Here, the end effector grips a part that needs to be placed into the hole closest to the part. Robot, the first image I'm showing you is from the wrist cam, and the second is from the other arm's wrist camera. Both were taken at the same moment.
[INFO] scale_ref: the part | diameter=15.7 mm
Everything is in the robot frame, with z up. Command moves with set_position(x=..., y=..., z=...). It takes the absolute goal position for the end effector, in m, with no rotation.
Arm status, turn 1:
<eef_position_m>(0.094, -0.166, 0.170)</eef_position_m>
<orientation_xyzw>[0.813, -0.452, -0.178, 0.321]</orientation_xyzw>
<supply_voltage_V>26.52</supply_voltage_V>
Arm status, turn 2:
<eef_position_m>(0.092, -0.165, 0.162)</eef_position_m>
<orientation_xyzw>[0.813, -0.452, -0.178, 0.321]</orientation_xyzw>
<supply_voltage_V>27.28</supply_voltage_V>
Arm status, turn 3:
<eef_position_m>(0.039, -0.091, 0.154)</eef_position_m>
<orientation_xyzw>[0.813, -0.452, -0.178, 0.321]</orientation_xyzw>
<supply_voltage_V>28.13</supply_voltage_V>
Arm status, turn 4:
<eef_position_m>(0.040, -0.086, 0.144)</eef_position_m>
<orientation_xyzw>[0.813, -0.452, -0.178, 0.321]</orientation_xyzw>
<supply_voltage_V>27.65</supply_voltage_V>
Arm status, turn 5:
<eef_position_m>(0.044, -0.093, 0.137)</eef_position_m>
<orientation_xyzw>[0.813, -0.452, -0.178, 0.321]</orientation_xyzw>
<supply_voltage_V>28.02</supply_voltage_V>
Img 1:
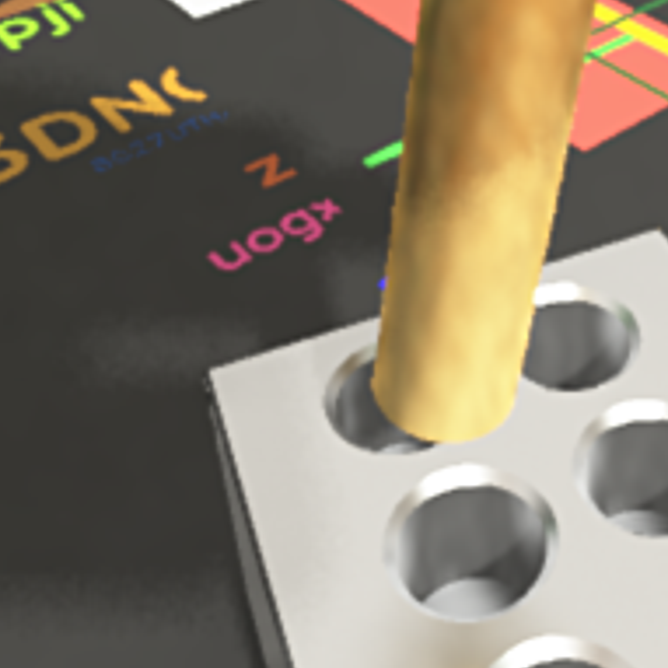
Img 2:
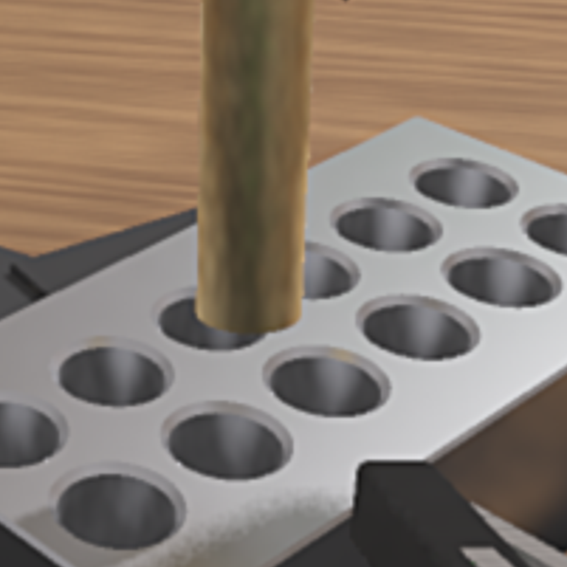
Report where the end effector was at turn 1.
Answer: (0.094, -0.166, 0.170)
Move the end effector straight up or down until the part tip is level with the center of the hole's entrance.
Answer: set_position(x=0.044, y=-0.093, z=0.111)
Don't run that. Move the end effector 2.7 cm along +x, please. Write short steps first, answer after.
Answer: Now at (0.044, -0.093, 0.137)
Move by (0.027, 0.000, 0.000)
x: 0.044 + 0.027 = 0.071
y: -0.093 + 0.000 = -0.093
z: 0.137 + 0.000 = 0.137
Answer: set_position(x=0.071, y=-0.093, z=0.137)
